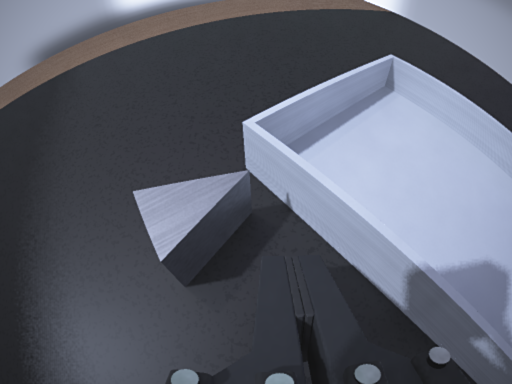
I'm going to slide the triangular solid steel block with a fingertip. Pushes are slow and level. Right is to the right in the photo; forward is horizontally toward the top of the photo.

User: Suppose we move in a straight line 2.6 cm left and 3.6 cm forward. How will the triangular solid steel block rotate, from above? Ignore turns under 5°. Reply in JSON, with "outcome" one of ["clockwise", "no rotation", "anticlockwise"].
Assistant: {"outcome": "anticlockwise"}

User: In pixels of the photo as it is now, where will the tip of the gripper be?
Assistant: [222, 194]

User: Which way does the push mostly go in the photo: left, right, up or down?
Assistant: up

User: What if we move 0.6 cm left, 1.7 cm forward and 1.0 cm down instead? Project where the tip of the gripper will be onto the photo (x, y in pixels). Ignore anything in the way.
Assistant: [272, 246]
